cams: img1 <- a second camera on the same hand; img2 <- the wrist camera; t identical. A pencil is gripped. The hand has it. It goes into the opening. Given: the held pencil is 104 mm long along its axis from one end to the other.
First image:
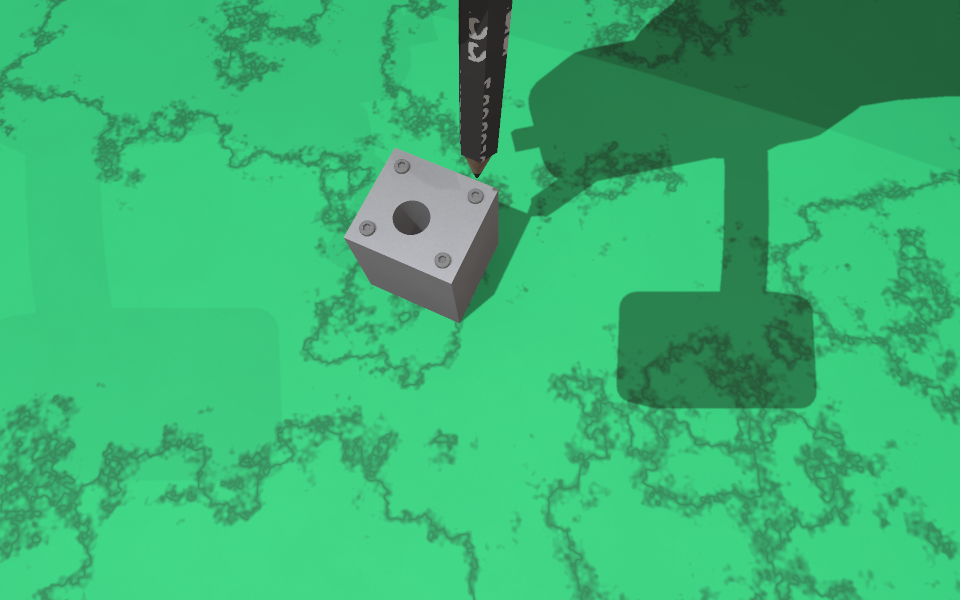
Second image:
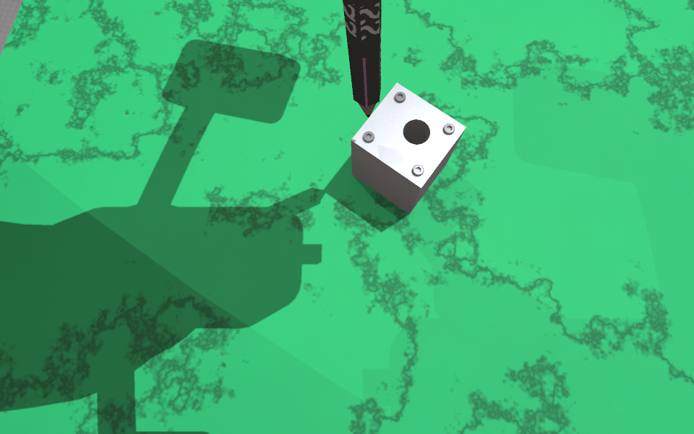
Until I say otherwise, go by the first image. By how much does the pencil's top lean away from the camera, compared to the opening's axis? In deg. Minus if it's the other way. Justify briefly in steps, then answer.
If it were straight, the pencil would be seen about 29° from end-on
It's seen about 29° from end-on
Its top leans 29 - 29 = 0°
Final answer: 0
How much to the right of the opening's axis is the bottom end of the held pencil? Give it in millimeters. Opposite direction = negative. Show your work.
Lower end at (476, 176), opening at (411, 217)
Gap along the axis ≈ 16.4 mm
Pushed straight in, it lands at (478, 202)
Its miss has a component of 68.7 px to the right
Scale that way ≈ 3.21 px/mm
Offset = 68.7 / 3.21 = 21.4 mm
Final answer: 21.4
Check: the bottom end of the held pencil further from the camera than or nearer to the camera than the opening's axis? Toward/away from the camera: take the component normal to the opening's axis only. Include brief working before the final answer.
The first image: lower end at (476, 176), opening at (411, 217)
The second image: lower end at (368, 116), opening at (416, 131)
Let g be the gap along the axis, d the offset away from the first image's camera, and s the offset to the right in the first image
s ≈ 21.4 mm
In the first image it looks 6.1 mm out along the axis: 0.44 g + 0.89 d - 0.11 s = 6.1
In the second image it looks 0.8 mm out along the axis: 0.44 g - 0.86 d - 0.25 s = 0.8
Solving: g = 16.6 mm, d = 1.3 mm
Final answer: further
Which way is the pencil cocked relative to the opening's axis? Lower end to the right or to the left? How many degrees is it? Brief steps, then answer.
Lower end at (476, 176)
50 mm back along its center line: (482, 59)
If it were straight, that would be at (469, 59)
The difference has a component of 12.0 px to the right
At about 4.73 px/mm, that's 12.0 / 4.73 = 2.5 mm
Its top leans asin(2.5 / 50) = 3° that way, so its lower end points to the left
Final answer: 3 degrees left
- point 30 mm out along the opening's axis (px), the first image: (396, 168)
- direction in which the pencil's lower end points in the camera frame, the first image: [-0.03, 0.30, 0.95]
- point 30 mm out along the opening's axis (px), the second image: (427, 97)
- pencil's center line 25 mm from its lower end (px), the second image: (366, 81)
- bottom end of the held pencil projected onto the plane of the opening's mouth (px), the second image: (367, 133)
